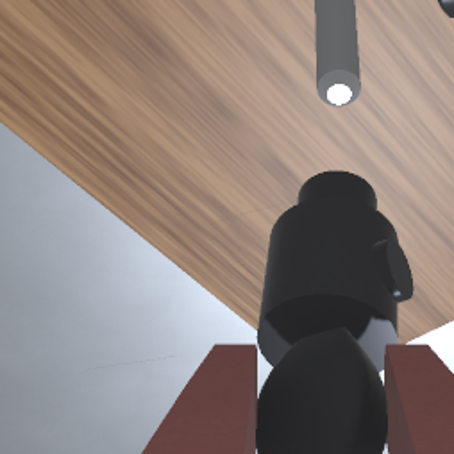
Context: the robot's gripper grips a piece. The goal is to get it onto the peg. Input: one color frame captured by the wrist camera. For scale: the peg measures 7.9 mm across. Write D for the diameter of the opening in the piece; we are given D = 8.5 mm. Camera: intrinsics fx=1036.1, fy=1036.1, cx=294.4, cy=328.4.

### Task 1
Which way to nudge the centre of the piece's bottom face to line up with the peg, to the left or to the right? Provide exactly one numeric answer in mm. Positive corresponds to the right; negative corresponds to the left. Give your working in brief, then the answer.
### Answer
Leading end at [337, 199], peg at [339, 94]
Gap along the axis ≈ 23.1 mm
Pushed straight on, it lands at [333, 113]
Its miss has a component of 6.0 px to the left
Scale that way ≈ 5.6 px/mm
Offset = 6.0 / 5.6 = 1.1 mm
Answer: 1.1

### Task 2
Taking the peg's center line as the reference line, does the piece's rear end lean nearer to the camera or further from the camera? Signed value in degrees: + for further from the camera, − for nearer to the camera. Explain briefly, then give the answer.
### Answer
Leading end at [337, 199]
30 mm back along its center line: [327, 336]
If it were straight, that would be at [342, 337]
The difference has a component of 1.2 px nearer to the camera
At about 4.43 px/mm, that's 1.2 / 4.43 = 0.3 mm
Its rear end leans asin(0.3 / 30) = 1° that way, so its leading end points further from the camera
Answer: -1

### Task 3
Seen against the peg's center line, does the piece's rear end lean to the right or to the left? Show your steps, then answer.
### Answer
Leading end at [337, 199]
30 mm back along its center line: [327, 336]
If it were straight, that would be at [342, 337]
The difference has a component of 15.4 px to the left
At about 6.82 px/mm, that's 15.4 / 6.82 = 2.3 mm
Its rear end leans asin(2.3 / 30) = 4° that way, so its leading end points to the right
Answer: left

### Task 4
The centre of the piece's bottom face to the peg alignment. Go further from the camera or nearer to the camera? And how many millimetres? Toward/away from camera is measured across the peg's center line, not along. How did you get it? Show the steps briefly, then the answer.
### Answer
Leading end at [337, 199], peg at [339, 94]
Gap along the axis ≈ 23.1 mm
Pushed straight on, it lands at [333, 113]
Its miss has a component of 19.1 px further from the camera
Scale that way ≈ 4.58 px/mm
Offset = 19.1 / 4.58 = 4.2 mm
Answer: nearer, 4.2 mm
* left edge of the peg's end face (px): [327, 95]
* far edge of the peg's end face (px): [339, 104]
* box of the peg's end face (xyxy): [327, 84, 351, 104]
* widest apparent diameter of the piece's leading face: 79 px
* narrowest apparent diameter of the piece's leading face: 59 px
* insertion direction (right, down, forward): [0.00, -0.75, 0.66]
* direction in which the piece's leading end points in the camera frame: [0.08, -0.75, 0.66]
